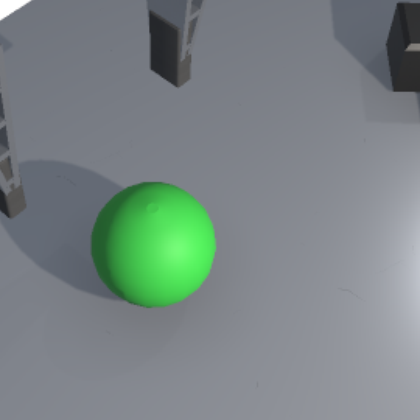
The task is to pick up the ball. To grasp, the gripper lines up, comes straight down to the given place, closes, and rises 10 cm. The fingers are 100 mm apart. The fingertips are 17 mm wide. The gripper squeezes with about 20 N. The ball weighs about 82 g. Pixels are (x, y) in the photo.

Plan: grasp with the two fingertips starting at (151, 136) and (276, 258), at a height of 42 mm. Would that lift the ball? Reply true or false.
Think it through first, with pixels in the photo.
Way in: clear.
The fingers overlap it by 1 mm from their tips.
They meet a corner or a slope.
That's too steep for friction to hold.
Answer: false
